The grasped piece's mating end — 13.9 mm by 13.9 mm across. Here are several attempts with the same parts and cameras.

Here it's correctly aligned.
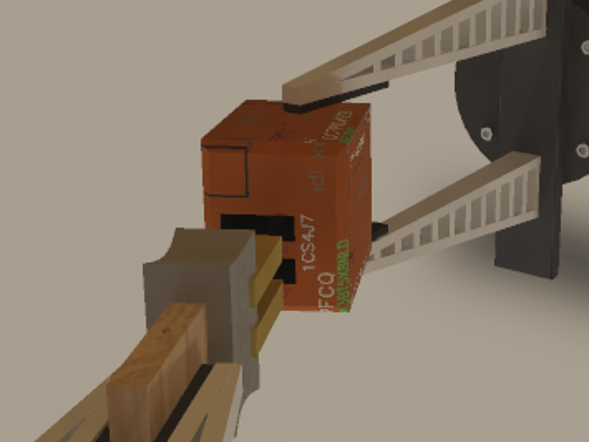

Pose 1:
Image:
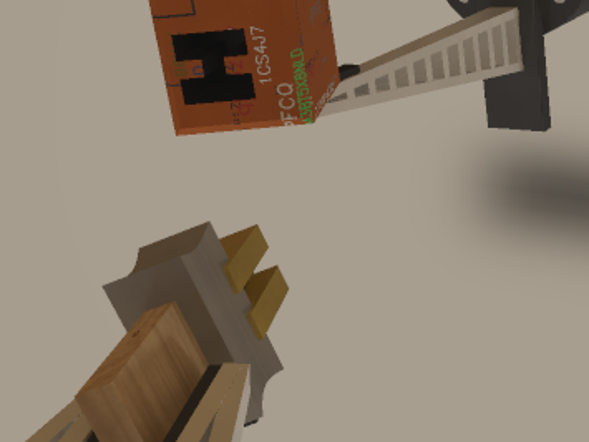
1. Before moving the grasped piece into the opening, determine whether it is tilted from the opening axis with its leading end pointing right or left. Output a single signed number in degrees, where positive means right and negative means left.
0
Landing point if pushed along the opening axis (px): x=266, y=224
